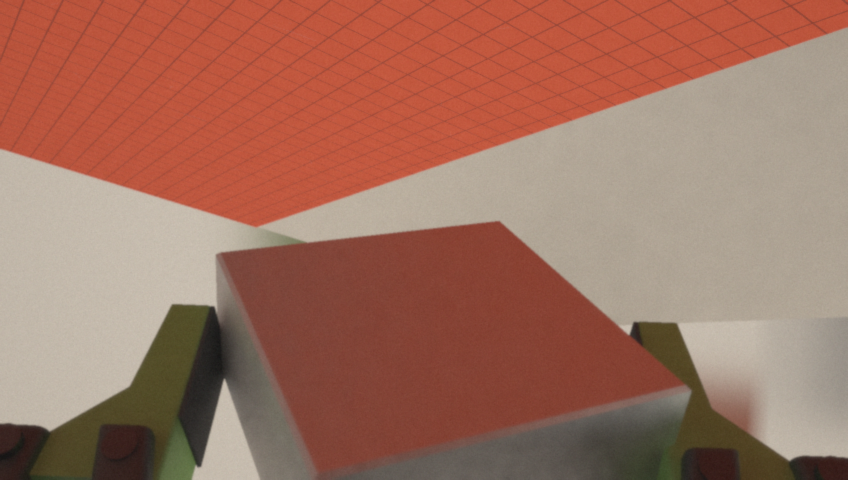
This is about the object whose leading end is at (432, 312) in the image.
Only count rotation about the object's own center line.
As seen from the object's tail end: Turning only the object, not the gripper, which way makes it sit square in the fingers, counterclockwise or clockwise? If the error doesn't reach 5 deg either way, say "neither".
counterclockwise
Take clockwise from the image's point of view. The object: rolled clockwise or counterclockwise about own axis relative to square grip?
counterclockwise
